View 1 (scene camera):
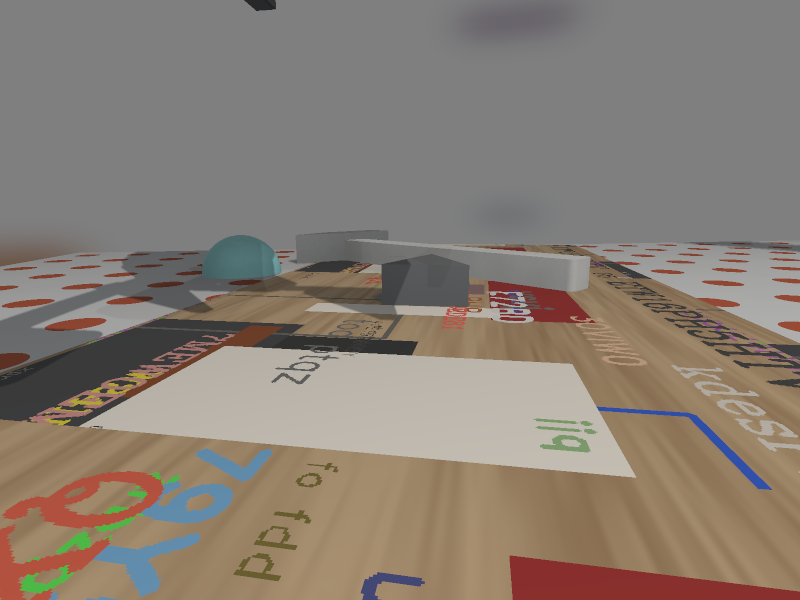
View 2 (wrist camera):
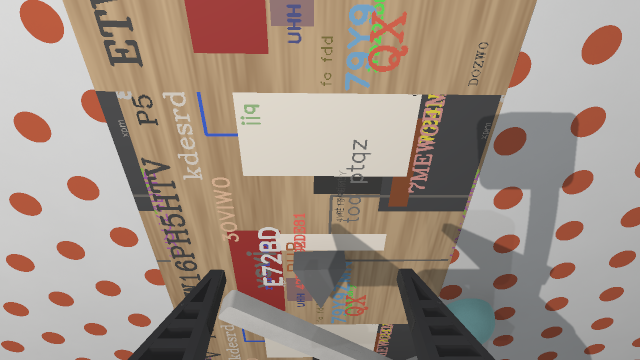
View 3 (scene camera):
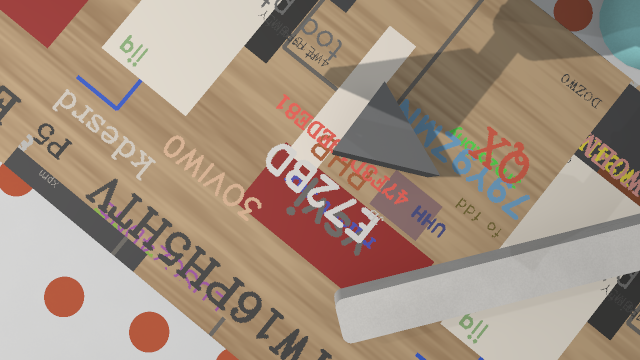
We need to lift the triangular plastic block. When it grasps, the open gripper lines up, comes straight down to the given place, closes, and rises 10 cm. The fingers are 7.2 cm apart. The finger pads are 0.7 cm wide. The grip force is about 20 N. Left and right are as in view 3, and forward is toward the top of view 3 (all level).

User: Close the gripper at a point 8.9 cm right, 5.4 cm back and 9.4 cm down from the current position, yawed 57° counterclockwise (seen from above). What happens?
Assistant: It's held firmly, and lifts cleanly.
